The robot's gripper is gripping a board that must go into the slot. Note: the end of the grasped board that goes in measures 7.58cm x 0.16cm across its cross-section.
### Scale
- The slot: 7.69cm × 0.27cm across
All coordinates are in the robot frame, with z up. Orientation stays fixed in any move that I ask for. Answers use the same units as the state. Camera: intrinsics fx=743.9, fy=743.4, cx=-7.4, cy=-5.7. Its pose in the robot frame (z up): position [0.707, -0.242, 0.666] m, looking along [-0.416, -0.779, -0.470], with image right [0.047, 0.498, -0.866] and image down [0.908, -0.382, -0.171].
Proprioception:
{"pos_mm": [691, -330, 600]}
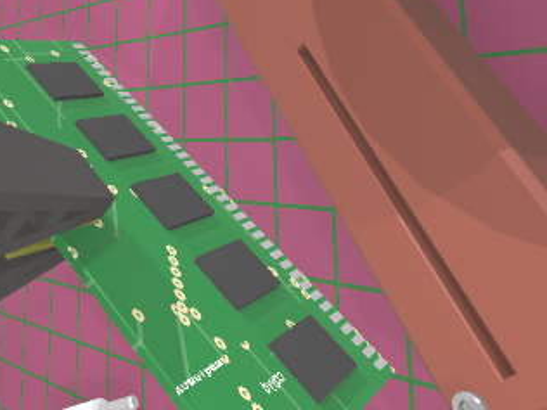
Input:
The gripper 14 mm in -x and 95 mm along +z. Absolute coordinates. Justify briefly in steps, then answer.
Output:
Now at [691, -330, 600]
Move by [-14, 0, 95]
x: 691 - 14 = 677
y: -330 + 0 = -330
z: 600 + 95 = 695
=> [677, -330, 695]
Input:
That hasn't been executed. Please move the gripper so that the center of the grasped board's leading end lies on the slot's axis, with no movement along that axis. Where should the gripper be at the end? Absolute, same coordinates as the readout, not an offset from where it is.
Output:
[689, -330, 600]
